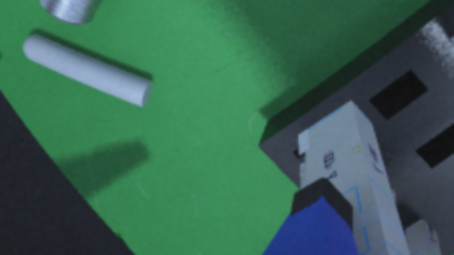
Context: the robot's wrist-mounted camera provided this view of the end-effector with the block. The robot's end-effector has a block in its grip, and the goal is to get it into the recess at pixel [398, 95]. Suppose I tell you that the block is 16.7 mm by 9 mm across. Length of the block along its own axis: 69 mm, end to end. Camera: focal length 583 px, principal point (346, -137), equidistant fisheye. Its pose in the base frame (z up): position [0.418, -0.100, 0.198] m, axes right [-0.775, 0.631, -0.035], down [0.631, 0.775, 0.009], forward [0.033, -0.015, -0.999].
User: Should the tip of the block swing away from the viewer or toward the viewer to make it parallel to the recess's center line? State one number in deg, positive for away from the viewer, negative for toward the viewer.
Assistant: 4
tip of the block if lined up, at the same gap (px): (406, 153)
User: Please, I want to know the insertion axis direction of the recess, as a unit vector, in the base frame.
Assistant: [0.00, 0.00, -1.00]
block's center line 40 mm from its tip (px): (351, 226)
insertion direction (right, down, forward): [0.03, -0.01, 1.00]
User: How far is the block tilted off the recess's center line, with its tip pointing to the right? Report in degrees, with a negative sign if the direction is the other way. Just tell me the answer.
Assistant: -7
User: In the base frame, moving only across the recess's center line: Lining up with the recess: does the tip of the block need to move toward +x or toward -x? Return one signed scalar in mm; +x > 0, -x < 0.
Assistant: -10
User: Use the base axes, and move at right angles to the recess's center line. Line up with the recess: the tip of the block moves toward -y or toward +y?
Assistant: +y
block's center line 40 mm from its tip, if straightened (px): (324, 216)
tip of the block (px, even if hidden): (335, 128)
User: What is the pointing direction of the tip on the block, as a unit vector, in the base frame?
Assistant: [0.06, -0.14, -0.99]
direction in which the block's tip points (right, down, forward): [-0.10, -0.08, 0.99]
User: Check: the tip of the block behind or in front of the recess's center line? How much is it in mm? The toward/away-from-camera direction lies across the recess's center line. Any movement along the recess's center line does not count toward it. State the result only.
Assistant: in front, 8 mm
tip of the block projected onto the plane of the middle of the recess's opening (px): (341, 74)
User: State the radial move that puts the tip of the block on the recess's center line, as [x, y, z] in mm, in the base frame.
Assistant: [-9.5, 17.4, 0.0]
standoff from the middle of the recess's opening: 40 mm
